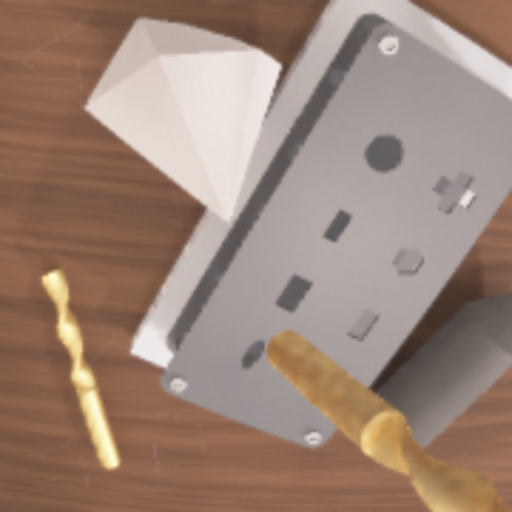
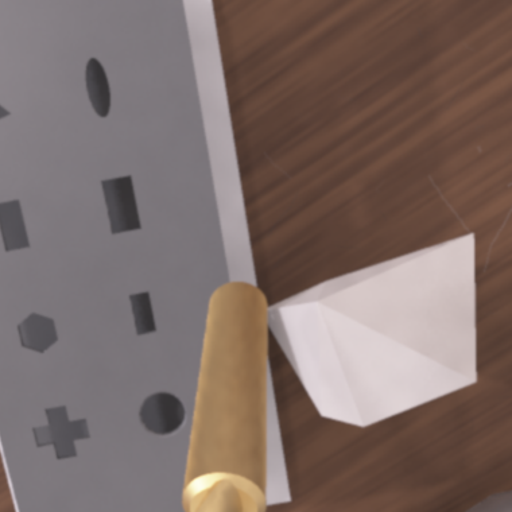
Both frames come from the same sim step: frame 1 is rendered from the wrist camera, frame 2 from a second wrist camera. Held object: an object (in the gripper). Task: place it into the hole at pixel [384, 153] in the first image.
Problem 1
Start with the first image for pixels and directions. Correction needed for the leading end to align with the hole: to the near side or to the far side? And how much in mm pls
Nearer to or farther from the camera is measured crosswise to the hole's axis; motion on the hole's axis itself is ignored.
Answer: near side, 8.2 mm
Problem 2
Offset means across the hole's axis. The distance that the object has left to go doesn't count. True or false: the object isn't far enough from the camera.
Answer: False
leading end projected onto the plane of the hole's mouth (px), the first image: [267, 224]
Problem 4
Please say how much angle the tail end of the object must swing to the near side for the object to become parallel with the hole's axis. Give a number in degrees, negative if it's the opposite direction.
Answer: -5
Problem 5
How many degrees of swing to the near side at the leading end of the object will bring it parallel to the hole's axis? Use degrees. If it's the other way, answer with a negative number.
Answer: +5
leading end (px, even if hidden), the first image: [284, 347]
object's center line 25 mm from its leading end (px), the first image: [341, 397]
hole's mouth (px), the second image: [163, 414]
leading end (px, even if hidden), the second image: [238, 304]
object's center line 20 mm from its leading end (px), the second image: [232, 386]
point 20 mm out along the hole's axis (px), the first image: [401, 178]
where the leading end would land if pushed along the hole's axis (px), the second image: [213, 261]
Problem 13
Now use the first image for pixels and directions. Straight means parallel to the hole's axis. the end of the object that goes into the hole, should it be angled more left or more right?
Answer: right
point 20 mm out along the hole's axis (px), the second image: [162, 443]
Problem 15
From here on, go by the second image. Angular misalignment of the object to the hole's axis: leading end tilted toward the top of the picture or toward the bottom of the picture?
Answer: up
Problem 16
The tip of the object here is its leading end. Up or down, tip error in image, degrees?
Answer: Up 21°
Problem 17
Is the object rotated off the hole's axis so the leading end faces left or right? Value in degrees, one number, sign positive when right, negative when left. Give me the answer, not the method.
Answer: +7
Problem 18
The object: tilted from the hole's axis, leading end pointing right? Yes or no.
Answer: yes
